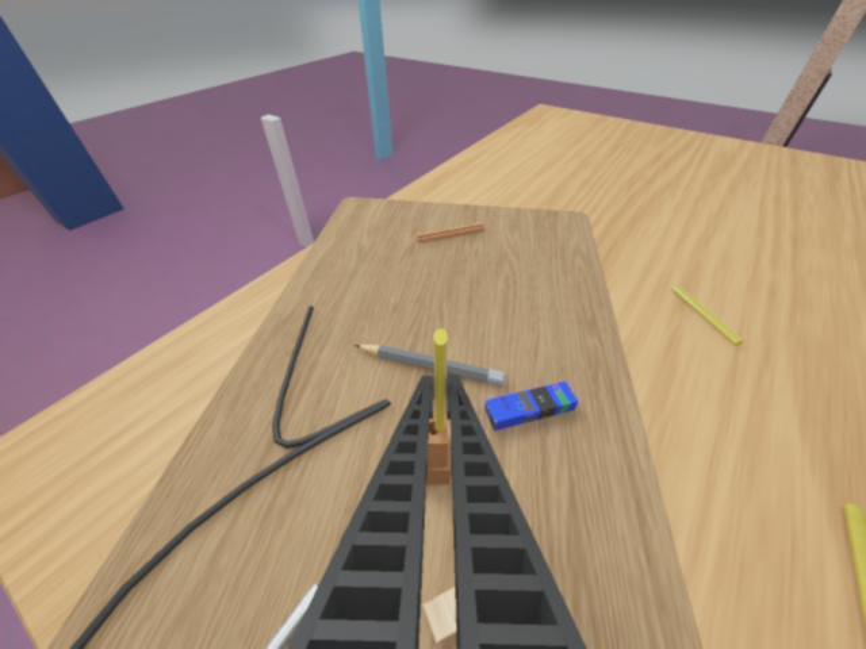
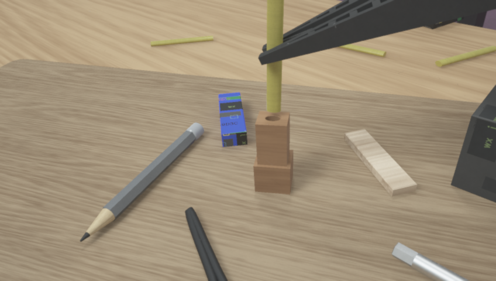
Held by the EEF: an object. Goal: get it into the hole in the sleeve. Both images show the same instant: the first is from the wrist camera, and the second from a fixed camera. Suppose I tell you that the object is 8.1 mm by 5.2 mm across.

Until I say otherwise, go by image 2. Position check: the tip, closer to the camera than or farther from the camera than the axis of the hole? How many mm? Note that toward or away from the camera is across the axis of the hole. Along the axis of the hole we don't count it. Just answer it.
farther, 3.0 mm
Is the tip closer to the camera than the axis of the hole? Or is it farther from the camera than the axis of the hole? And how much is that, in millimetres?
farther, 3.0 mm
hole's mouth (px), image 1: [433, 427]
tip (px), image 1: [439, 425]
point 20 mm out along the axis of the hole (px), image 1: [433, 407]
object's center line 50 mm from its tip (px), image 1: [440, 367]
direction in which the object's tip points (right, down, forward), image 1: [0.01, 0.68, 0.74]
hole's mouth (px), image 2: [272, 118]
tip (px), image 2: [273, 110]
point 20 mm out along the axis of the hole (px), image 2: [271, 85]
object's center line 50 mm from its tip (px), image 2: [275, 20]
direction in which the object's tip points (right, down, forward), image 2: [0.02, 0.82, 0.57]
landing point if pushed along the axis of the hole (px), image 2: [273, 115]
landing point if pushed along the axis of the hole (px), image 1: [439, 428]
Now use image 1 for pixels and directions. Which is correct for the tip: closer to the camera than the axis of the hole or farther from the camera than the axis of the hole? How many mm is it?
closer, 0.3 mm
